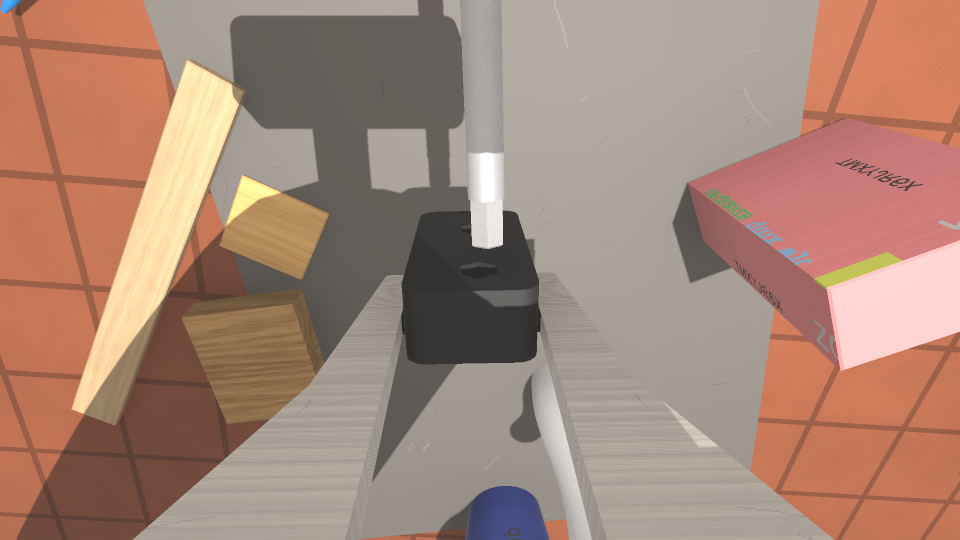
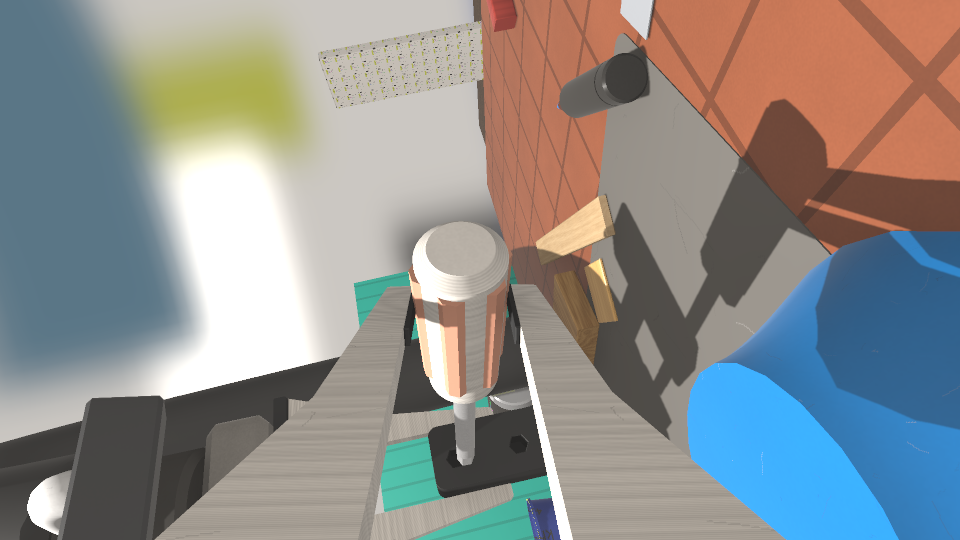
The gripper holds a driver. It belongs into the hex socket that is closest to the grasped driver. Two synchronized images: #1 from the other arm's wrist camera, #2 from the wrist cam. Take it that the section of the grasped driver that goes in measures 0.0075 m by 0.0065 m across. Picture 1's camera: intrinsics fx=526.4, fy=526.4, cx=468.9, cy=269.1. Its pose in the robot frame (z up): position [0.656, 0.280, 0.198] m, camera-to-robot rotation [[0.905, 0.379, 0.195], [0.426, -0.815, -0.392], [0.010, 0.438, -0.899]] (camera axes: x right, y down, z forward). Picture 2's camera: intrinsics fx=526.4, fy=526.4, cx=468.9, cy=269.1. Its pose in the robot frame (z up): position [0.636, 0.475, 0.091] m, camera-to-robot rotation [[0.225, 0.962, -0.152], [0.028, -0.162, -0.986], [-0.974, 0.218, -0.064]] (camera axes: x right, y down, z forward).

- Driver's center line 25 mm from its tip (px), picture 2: (465, 437)
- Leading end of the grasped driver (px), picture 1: (487, 244)
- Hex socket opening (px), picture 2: (456, 457)
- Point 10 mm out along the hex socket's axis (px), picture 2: (455, 450)
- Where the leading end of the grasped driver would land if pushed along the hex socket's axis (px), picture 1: (487, 263)
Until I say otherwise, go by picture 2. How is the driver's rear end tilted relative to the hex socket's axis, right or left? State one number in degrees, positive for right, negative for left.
1
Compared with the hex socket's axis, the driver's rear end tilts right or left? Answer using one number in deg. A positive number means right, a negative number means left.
1
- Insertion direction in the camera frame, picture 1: [0.02, 0.93, 0.38]
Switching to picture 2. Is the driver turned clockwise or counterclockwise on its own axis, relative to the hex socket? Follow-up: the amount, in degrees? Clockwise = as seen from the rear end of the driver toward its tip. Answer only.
1 deg clockwise
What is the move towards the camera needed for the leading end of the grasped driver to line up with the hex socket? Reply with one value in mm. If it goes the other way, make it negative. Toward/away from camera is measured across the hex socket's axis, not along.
-1.5
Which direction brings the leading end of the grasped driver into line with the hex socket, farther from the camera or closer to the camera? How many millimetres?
1.5 mm farther
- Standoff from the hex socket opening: 4.3 mm
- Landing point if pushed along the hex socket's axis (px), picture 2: (465, 460)
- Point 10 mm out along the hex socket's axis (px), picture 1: (478, 223)
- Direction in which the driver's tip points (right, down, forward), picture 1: [0.04, 0.93, 0.37]
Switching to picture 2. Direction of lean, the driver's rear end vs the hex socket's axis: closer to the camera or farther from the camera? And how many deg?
1 deg farther
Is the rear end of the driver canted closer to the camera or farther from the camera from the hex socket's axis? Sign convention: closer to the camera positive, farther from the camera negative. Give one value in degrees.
-1
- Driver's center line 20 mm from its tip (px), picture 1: (484, 148)
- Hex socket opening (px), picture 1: (478, 269)
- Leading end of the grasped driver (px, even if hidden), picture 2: (465, 457)
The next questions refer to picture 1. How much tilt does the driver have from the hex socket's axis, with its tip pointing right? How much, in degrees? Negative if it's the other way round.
1
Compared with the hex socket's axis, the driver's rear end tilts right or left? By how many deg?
1 deg left
